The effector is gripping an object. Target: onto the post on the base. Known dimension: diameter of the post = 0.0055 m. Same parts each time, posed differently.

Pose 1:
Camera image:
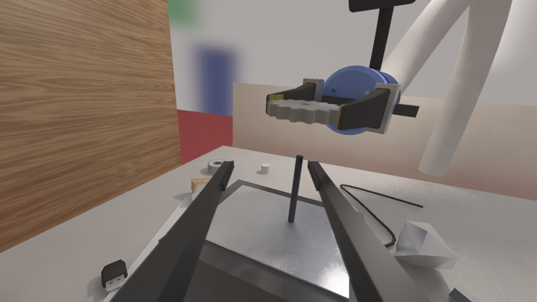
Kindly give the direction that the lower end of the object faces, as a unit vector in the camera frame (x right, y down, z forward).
[-0.06, 0.92, 0.38]

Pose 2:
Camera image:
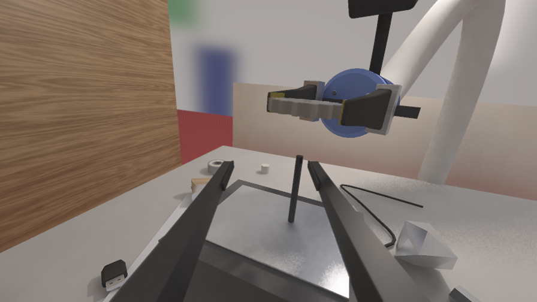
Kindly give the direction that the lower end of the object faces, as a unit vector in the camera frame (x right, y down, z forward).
[-0.08, 0.94, 0.33]

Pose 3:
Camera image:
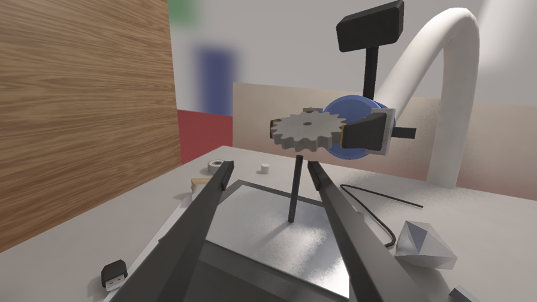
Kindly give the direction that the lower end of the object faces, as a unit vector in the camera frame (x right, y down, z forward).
[0.15, 0.85, 0.50]

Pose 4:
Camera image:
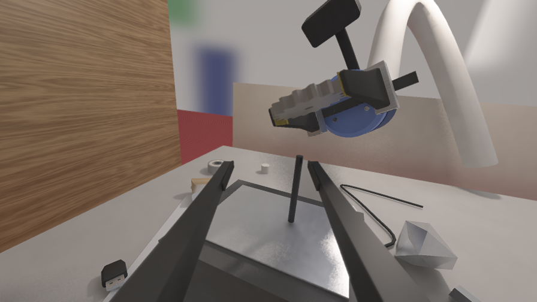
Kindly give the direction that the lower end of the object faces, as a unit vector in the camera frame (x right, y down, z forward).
[0.29, 0.96, 0.00]

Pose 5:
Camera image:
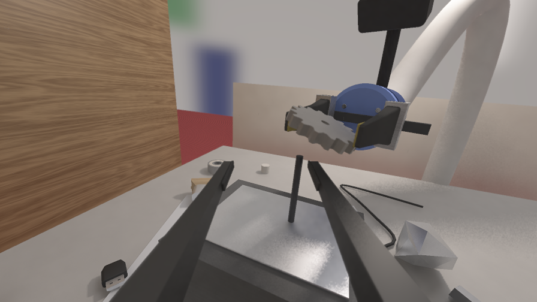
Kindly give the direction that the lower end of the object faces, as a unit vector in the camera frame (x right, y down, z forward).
[-0.35, 0.79, 0.50]

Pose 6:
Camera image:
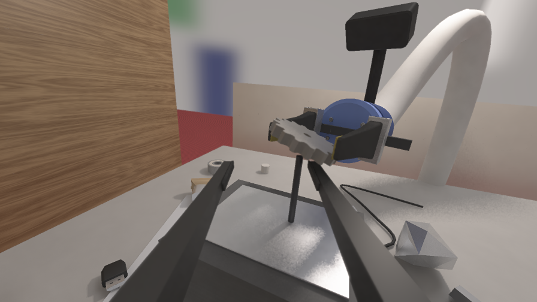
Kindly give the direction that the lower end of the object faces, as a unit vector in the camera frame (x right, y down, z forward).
[-0.42, 0.83, 0.38]

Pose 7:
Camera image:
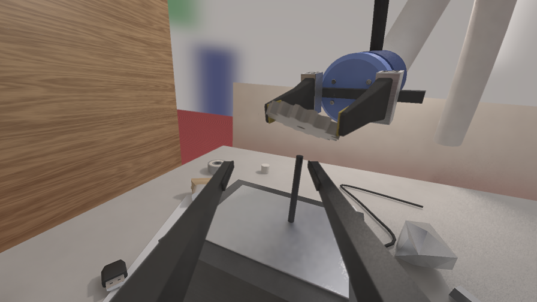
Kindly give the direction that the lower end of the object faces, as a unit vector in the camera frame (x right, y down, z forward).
[-0.36, 0.93, 0.05]
